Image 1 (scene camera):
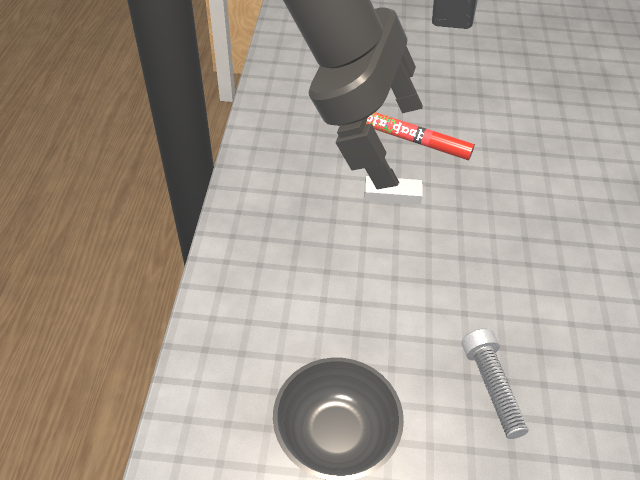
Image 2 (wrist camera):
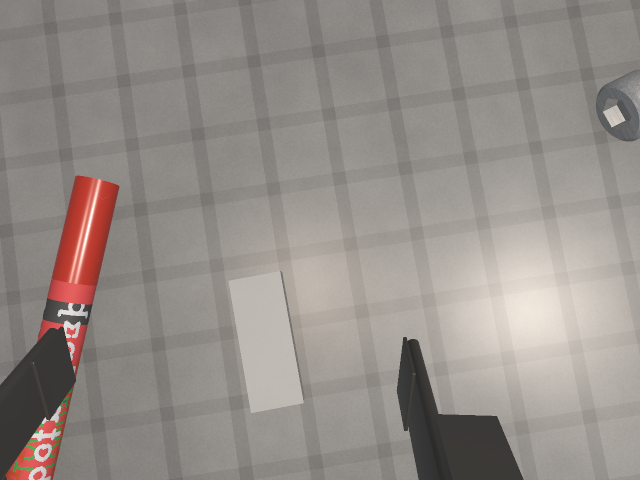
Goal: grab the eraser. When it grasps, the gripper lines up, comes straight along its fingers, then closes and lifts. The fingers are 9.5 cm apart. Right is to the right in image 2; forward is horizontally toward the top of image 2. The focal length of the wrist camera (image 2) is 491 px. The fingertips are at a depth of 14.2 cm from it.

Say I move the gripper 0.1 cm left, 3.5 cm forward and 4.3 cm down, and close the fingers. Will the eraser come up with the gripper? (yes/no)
no
